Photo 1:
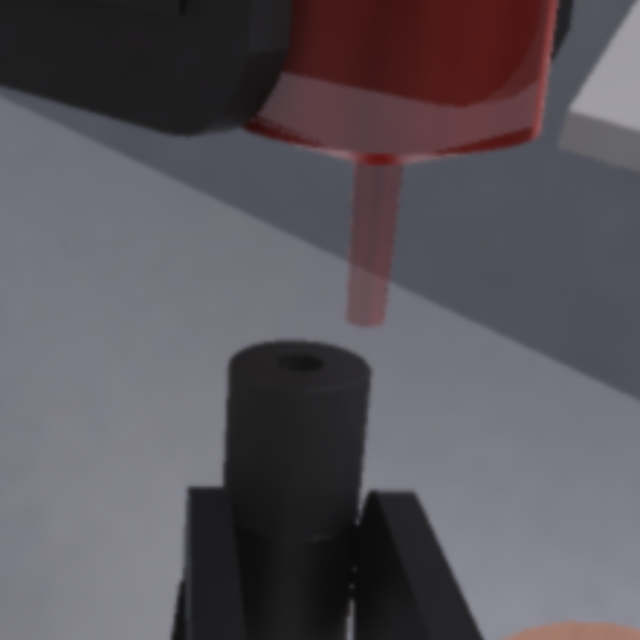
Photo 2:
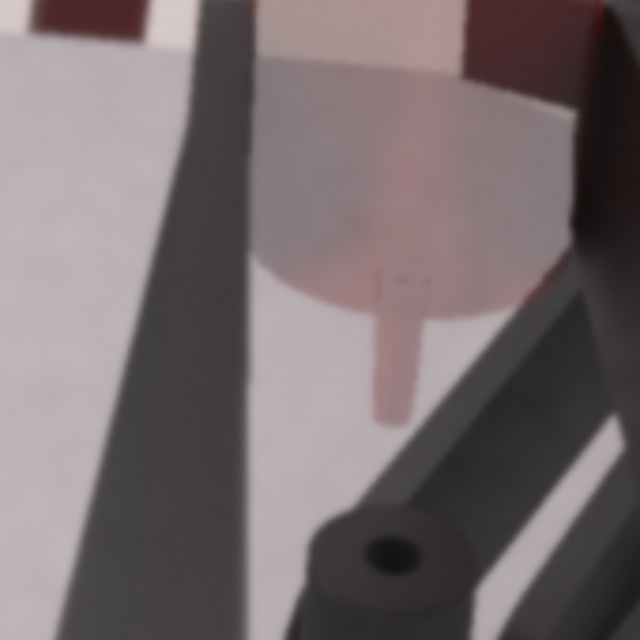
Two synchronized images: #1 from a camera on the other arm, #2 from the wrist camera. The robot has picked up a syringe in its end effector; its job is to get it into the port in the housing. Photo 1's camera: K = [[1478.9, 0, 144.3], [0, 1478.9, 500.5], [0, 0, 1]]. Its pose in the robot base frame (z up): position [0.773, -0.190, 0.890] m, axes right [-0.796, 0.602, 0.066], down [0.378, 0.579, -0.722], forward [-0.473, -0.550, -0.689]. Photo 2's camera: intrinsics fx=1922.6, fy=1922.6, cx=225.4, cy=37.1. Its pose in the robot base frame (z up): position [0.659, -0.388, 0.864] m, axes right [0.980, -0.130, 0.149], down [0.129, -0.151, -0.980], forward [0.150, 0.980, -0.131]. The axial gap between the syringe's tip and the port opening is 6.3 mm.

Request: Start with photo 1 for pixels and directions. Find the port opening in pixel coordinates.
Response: (300, 362)
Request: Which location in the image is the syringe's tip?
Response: (364, 320)
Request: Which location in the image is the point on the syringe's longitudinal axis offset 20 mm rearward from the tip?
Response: (387, 66)
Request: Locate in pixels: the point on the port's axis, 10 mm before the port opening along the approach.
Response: (307, 250)
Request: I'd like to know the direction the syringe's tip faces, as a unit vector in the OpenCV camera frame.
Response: [-0.02, 0.90, 0.43]
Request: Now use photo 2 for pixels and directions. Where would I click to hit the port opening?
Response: (393, 555)
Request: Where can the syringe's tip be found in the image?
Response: (391, 415)
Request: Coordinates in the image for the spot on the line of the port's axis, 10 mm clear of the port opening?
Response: (402, 441)
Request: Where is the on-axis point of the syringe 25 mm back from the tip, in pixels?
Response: (415, 116)
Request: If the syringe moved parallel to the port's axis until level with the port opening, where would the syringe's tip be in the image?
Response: (386, 484)
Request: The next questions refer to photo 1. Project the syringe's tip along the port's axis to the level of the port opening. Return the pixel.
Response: (358, 393)
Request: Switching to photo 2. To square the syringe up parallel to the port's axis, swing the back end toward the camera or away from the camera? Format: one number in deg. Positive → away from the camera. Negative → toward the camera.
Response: 0
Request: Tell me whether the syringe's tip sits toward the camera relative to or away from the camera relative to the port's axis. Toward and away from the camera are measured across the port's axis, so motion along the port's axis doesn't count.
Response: Away
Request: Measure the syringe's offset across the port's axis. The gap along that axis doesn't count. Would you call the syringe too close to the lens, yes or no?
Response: No
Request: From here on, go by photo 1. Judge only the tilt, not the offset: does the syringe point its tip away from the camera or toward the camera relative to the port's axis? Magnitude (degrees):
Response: 0°
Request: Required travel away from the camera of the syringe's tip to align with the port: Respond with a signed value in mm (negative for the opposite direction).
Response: 6.4
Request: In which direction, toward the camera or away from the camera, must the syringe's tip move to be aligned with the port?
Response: Away
